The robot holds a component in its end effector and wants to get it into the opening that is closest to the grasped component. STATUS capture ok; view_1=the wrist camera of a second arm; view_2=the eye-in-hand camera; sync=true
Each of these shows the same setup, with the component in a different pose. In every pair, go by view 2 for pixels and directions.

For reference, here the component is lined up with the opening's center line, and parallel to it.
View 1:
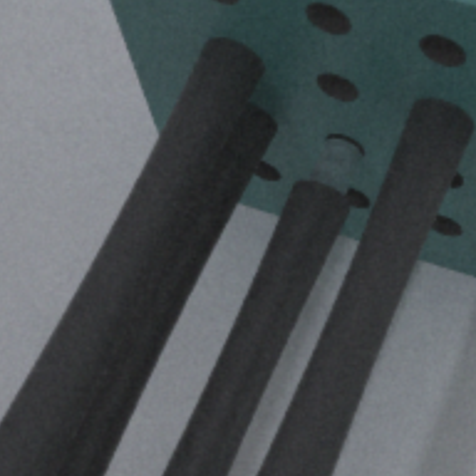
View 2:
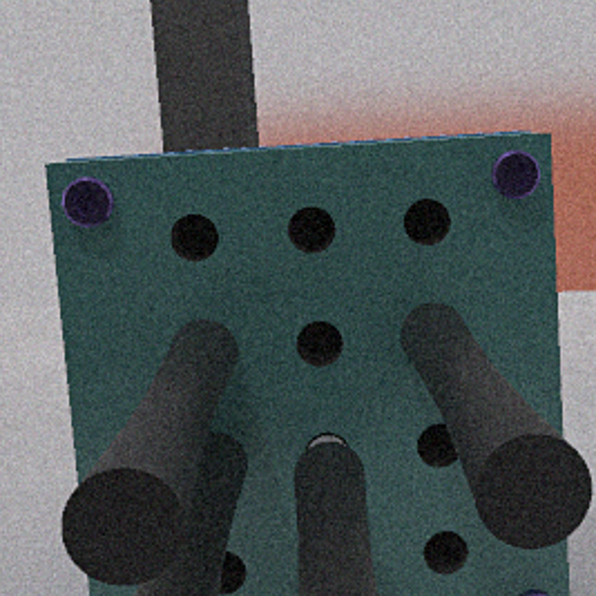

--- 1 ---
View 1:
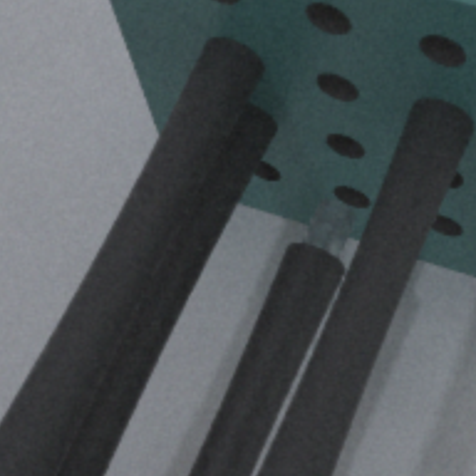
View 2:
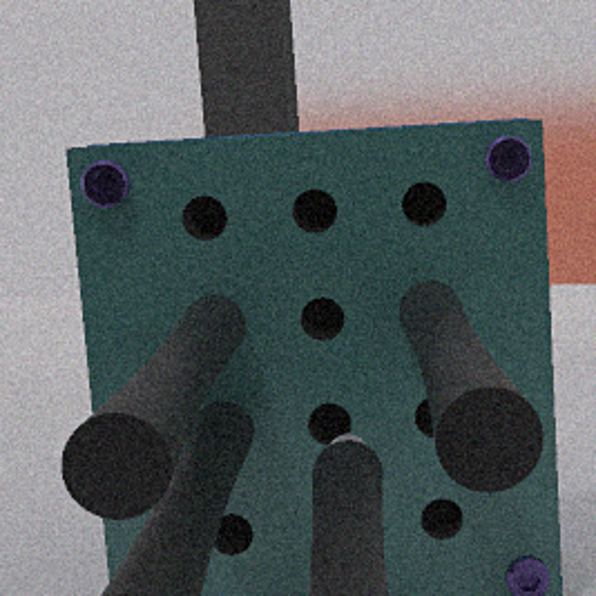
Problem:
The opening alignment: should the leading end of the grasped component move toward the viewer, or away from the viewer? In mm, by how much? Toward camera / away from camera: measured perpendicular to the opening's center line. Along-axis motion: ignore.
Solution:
1.7 mm toward

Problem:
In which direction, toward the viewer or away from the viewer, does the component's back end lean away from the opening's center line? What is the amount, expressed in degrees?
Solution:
0°

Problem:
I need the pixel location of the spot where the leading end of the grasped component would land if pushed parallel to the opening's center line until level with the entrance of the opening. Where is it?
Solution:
(347, 435)

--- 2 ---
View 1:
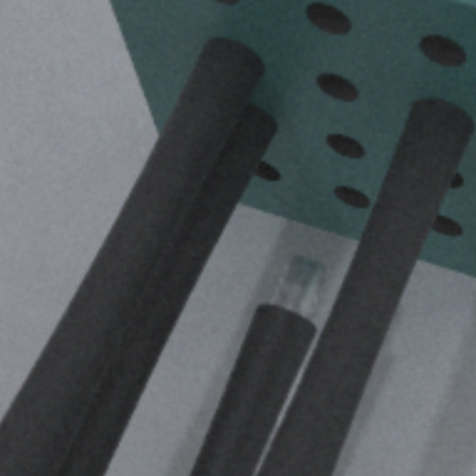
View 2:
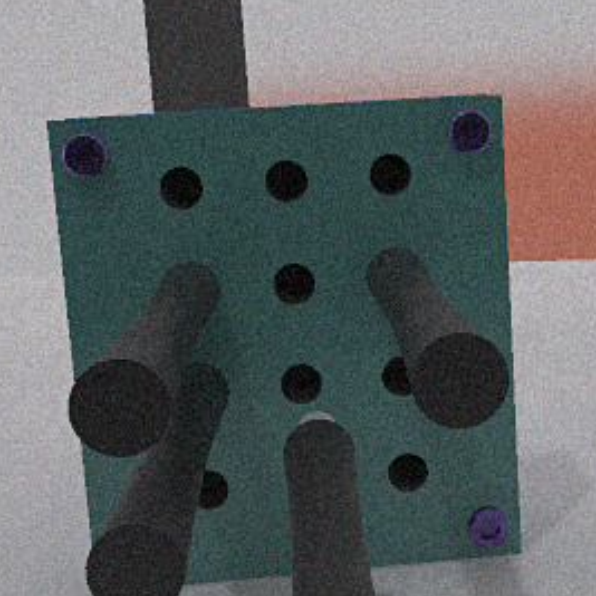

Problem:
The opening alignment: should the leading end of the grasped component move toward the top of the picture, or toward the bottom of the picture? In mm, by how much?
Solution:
1.9 mm up

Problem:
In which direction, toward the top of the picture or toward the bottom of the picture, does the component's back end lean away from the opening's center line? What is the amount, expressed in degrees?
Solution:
2° down

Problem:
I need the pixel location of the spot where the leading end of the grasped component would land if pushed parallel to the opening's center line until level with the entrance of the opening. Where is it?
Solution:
(314, 395)

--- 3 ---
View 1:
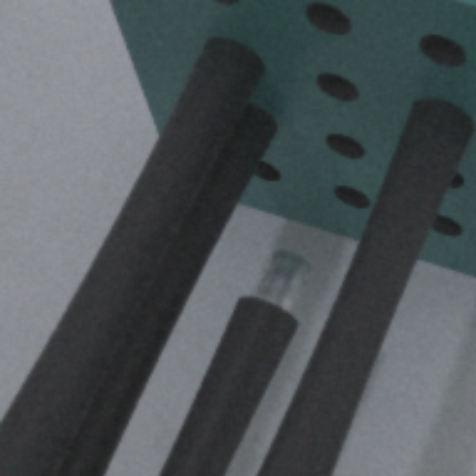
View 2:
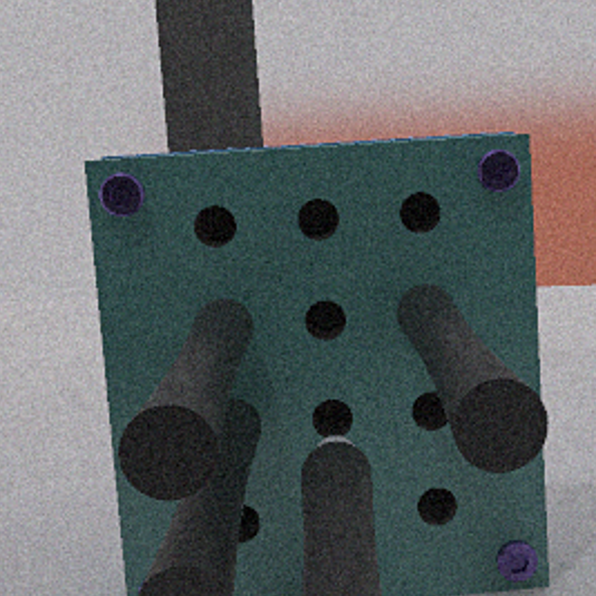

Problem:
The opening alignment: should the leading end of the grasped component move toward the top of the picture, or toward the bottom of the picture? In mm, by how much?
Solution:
0.1 mm down

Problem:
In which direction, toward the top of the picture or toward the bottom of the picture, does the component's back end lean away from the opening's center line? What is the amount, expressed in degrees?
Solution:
0°

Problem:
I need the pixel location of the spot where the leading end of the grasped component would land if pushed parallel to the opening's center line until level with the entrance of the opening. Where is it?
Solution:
(332, 418)

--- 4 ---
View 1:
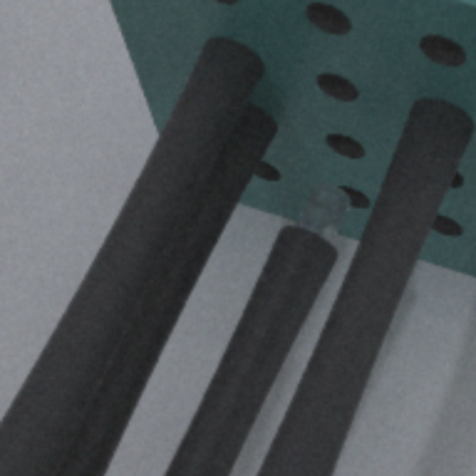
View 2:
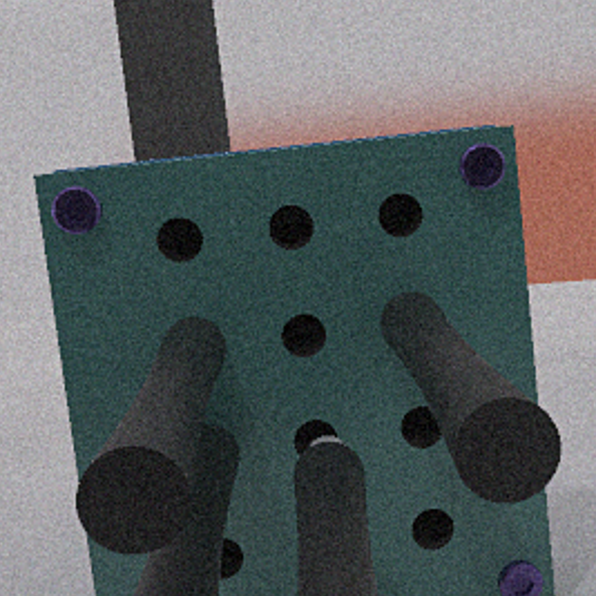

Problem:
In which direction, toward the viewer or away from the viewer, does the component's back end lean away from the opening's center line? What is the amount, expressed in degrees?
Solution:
0°

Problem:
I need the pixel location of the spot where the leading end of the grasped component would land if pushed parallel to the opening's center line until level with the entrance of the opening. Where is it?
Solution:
(325, 440)
